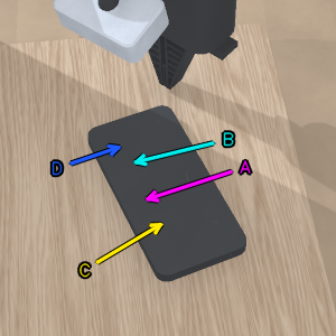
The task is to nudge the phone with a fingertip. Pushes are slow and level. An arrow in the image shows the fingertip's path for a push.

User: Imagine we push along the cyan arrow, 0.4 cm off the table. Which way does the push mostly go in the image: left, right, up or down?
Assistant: left

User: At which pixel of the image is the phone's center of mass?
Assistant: [164, 188]

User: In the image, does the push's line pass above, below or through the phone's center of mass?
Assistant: Above it

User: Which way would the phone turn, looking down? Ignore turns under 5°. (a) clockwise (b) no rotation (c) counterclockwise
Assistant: c
